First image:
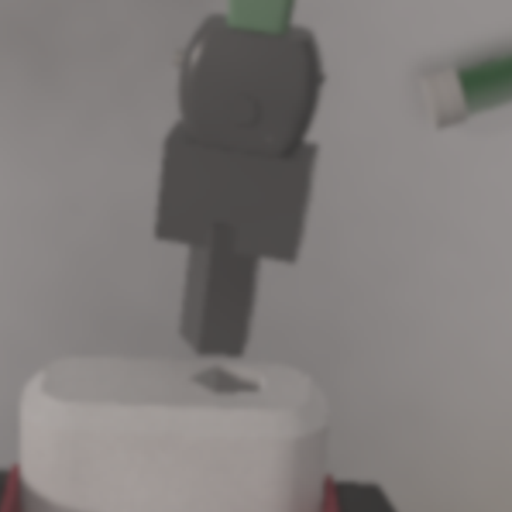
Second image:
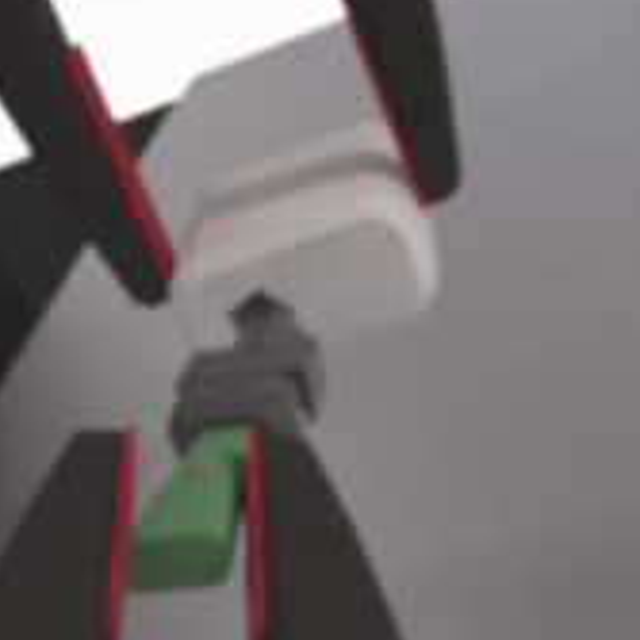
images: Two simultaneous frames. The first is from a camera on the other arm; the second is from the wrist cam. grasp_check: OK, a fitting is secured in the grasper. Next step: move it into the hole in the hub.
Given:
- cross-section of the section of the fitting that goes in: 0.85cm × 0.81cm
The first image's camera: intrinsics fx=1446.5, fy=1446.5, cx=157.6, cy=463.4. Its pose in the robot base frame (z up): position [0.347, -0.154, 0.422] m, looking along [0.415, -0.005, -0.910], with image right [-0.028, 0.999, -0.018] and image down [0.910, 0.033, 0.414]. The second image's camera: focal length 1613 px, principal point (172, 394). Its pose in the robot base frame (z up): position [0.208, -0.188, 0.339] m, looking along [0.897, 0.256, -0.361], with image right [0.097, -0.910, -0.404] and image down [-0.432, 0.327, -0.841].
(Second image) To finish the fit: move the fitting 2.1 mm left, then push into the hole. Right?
Not yet. Tilt the fitting's back end 6° right and 3° farther from the camera, pivoting on its tip. Twist it 11° counterclockwise, as seen from its back end. Then make that move, and slide it straight in.
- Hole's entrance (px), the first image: (230, 379)
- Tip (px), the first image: (216, 342)
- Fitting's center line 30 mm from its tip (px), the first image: (249, 88)
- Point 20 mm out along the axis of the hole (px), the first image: (238, 212)
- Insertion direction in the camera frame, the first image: [-0.03, 0.91, 0.42]
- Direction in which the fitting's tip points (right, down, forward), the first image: [-0.10, 0.85, 0.51]
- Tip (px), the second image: (275, 336)
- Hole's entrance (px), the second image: (261, 322)
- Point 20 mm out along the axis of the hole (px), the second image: (252, 384)
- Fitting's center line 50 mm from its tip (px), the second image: (204, 493)
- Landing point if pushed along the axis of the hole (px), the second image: (276, 324)
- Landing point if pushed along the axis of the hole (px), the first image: (214, 375)
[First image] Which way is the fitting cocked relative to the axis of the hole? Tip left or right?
Left
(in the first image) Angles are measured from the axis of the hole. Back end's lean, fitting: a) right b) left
a
